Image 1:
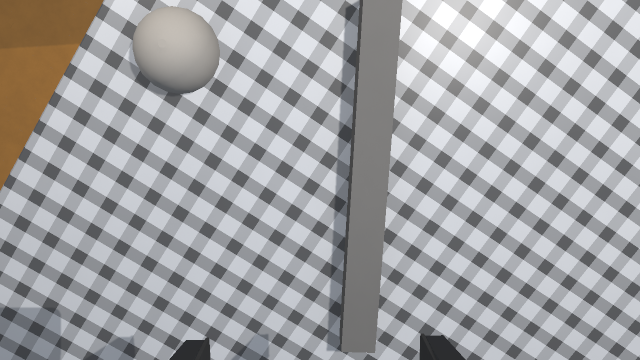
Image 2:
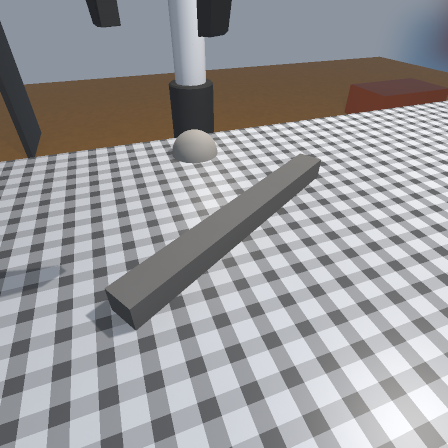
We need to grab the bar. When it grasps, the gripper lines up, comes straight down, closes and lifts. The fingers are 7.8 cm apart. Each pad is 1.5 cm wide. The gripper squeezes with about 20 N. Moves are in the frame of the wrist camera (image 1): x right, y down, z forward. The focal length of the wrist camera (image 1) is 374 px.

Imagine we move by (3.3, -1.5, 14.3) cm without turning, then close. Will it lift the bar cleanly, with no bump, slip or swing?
Yes
